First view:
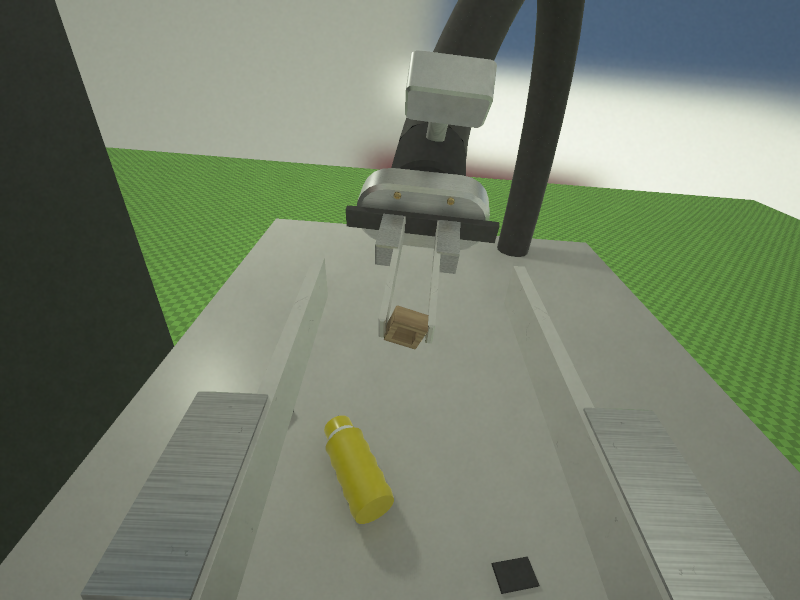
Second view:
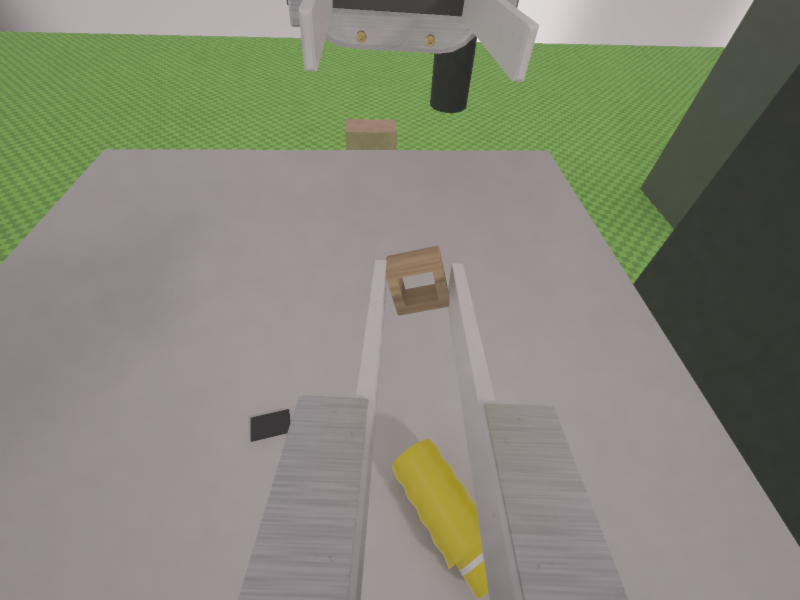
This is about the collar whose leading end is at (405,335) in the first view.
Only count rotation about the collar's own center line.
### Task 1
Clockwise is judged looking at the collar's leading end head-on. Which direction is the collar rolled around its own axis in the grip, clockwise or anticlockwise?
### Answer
Clockwise

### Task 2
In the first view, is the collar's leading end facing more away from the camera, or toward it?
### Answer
Toward
